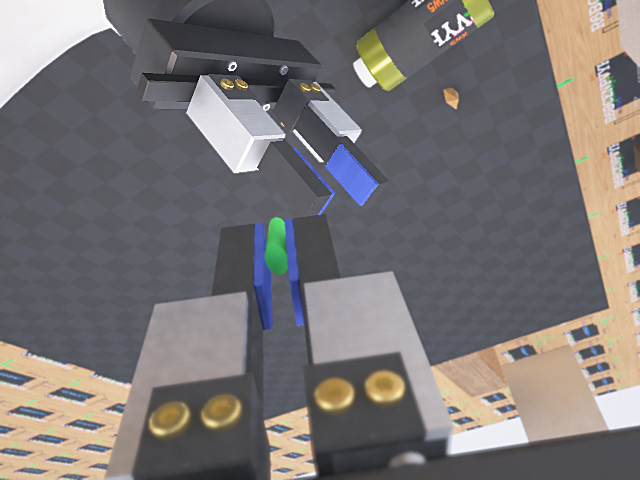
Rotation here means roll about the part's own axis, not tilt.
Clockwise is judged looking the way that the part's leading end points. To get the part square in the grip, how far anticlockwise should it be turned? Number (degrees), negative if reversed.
-11
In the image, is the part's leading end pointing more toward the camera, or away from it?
away
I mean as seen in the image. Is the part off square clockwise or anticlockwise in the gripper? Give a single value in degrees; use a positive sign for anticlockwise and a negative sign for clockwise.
11
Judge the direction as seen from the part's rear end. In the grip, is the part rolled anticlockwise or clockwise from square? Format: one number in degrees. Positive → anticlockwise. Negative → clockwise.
11
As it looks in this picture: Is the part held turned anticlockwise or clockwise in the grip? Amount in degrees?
11° anticlockwise
